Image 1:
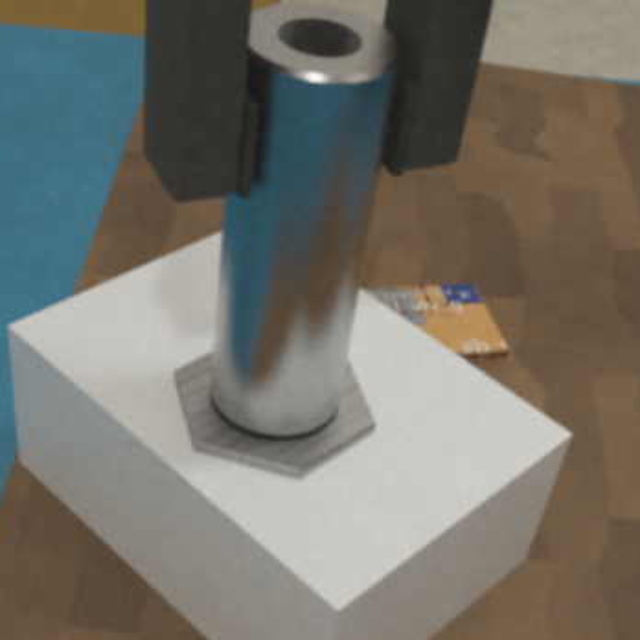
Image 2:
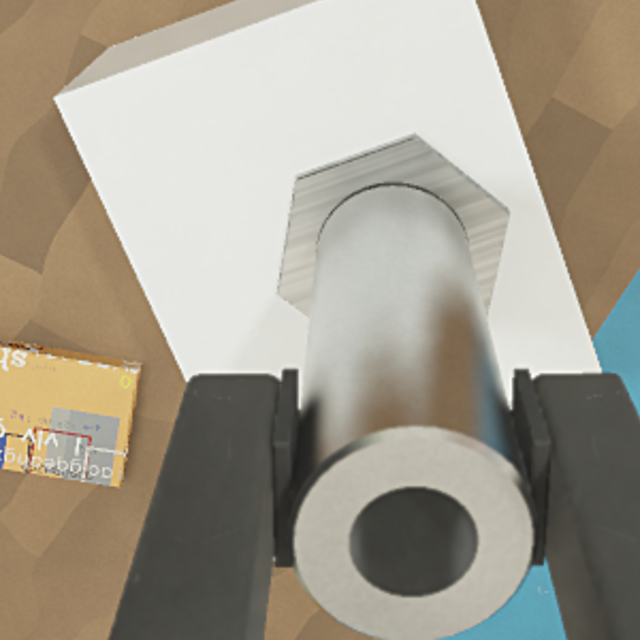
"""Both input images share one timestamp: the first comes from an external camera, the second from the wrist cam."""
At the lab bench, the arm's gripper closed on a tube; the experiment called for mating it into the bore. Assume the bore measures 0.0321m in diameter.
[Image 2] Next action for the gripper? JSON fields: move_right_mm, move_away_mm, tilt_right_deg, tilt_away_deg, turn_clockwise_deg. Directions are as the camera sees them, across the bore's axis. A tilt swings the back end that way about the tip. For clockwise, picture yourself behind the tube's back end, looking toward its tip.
{"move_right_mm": 0.1, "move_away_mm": 0.0, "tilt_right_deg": 0, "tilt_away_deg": 0, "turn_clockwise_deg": 0}
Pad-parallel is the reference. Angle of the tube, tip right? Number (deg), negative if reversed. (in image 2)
0
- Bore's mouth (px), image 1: [274, 395]
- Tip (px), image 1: [275, 389]
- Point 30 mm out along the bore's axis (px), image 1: [286, 298]
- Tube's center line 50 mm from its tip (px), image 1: [297, 216]
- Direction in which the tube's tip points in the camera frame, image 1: [-0.13, 0.71, 0.69]
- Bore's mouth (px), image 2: [392, 254]
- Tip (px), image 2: [392, 258]
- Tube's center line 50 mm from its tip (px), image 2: [401, 380]
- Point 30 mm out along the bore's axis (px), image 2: [397, 319]
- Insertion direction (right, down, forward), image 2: [-0.02, -0.28, 0.96]
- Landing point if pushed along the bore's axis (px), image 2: [392, 254]
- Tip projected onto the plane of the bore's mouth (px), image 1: [274, 395]
